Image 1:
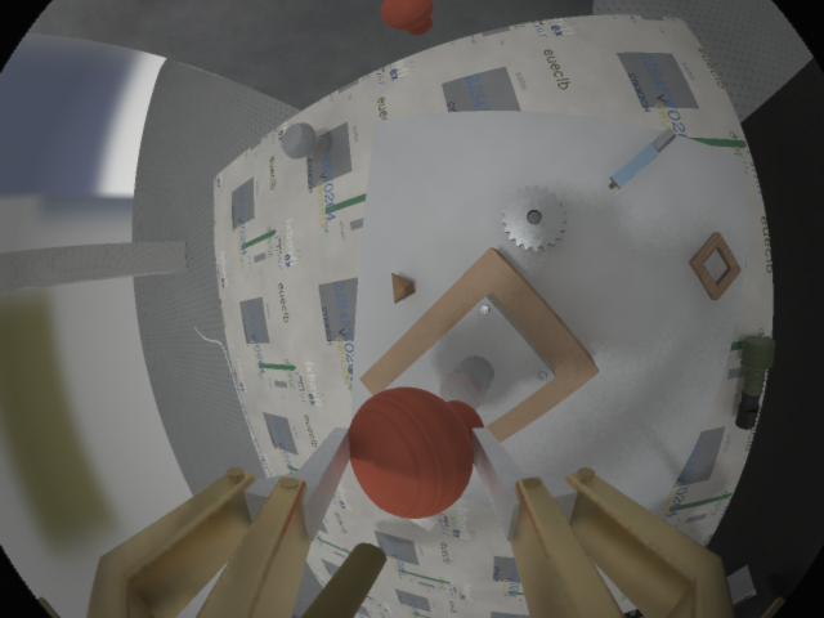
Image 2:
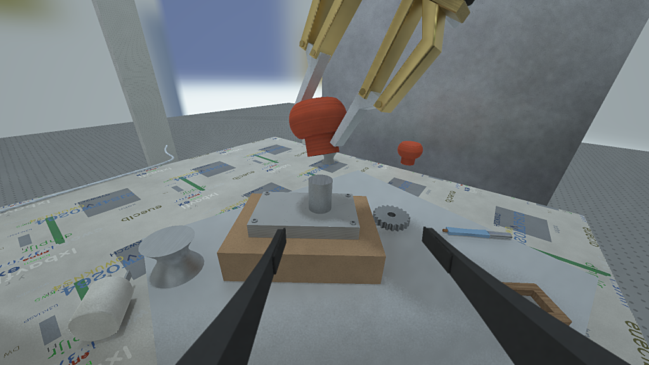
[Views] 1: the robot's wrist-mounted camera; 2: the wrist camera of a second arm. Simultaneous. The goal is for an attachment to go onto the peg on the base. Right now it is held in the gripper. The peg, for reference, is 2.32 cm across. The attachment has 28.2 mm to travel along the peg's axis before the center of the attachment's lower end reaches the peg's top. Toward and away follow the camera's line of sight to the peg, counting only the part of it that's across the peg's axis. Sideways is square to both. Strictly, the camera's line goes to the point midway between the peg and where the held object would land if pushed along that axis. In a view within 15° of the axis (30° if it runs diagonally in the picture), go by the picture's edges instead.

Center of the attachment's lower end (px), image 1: [458, 431]
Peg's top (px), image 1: [461, 393]
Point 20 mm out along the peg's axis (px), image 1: [448, 410]
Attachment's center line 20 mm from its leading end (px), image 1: [426, 445]
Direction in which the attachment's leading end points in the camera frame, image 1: [0.73, 0.01, 0.69]
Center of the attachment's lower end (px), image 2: [323, 154]
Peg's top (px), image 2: [320, 179]
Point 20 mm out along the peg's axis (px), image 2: [320, 159]
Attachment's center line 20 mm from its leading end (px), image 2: [319, 130]
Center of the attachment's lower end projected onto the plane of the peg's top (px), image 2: [322, 183]
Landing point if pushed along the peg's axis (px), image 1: [475, 404]
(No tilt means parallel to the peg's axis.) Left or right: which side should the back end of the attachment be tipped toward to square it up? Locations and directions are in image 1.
Right
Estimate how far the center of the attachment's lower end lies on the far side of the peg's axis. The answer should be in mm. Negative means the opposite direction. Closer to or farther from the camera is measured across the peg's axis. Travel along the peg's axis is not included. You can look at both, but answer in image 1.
+0.6
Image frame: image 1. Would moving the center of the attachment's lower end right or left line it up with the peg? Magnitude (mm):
9.0 mm left
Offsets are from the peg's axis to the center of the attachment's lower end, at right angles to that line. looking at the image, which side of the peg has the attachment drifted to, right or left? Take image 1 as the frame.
right
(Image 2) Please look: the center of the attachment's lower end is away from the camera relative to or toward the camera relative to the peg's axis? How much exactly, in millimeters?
8.8 mm toward
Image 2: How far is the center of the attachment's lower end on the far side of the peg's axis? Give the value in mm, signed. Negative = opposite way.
-8.8
